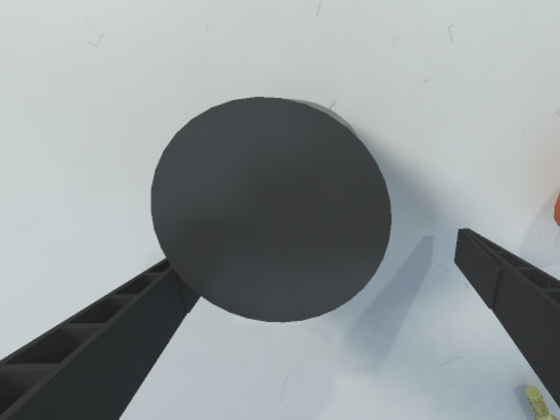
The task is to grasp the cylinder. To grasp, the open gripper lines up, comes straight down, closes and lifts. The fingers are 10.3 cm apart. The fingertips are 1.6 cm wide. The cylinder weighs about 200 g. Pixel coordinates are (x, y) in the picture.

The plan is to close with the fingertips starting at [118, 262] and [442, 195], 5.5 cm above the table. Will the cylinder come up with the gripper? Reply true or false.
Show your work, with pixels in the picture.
Way in: clear.
The fingers overlap it by 0.3 cm from their tips.
Width at the pads: 6.9 cm
Once gripped, the pads press on it head-on.
Weight: about 200 g
Center of mass: [286, 197], 0.3 cm horizontally from the middle of where it's gripped
The pads can hold that.
Answer: true
